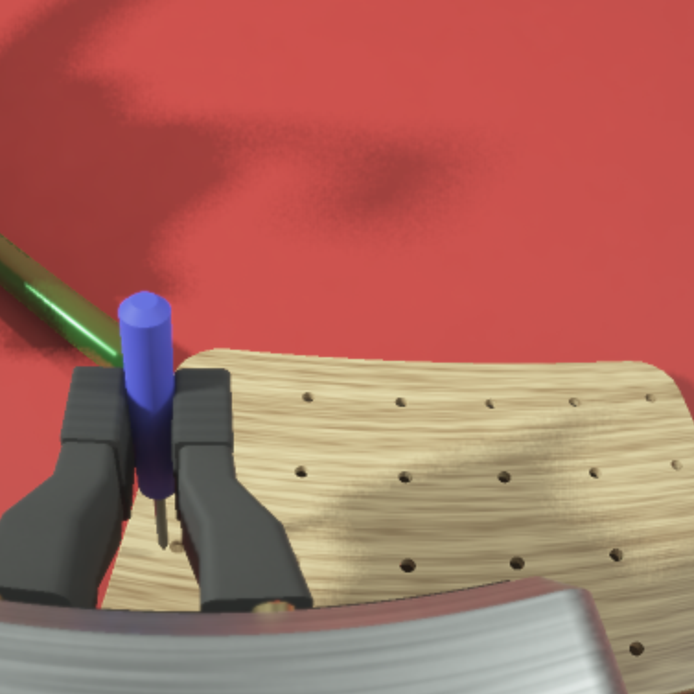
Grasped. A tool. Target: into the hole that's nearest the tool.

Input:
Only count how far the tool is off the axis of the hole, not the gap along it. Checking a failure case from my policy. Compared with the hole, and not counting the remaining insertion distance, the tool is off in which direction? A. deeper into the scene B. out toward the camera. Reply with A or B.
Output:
B
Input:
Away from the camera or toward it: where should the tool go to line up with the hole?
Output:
Away from it
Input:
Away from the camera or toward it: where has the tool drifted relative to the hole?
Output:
Toward it
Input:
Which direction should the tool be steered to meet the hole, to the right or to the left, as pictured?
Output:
It should be steered to the right.
